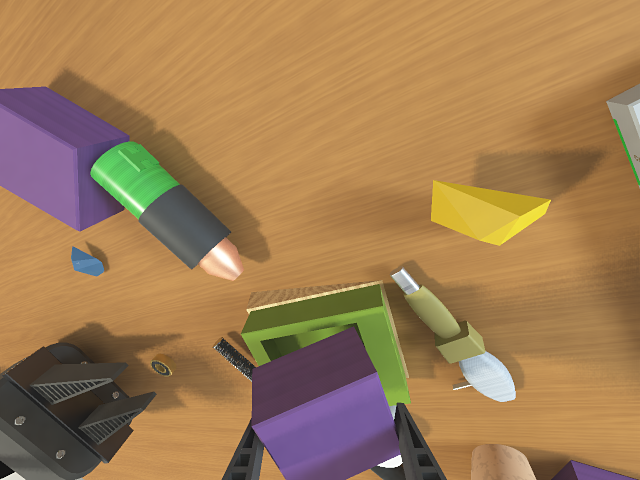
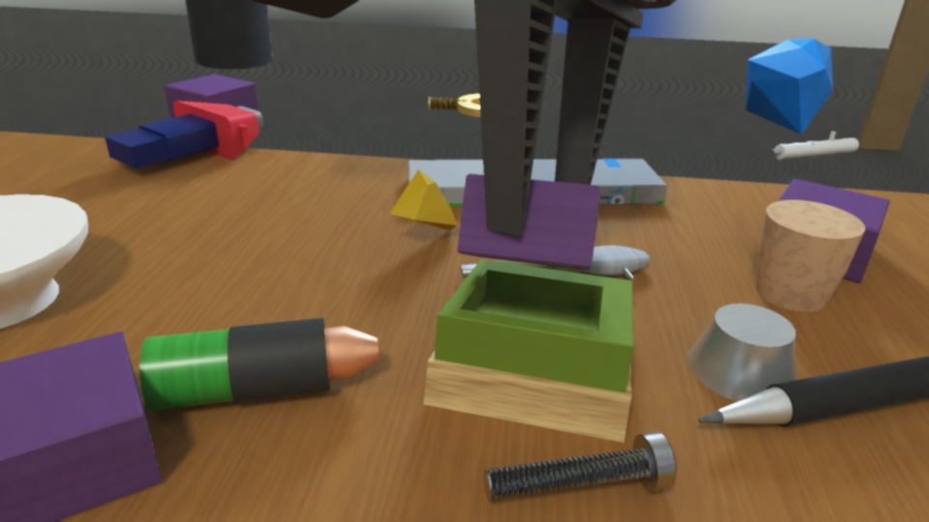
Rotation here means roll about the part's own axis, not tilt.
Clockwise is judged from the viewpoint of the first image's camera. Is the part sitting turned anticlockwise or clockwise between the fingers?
anticlockwise
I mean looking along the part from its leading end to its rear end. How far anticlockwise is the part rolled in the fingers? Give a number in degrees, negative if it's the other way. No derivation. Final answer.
-19
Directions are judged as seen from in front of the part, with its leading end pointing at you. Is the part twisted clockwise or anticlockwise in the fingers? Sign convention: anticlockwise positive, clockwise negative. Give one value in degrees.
-19
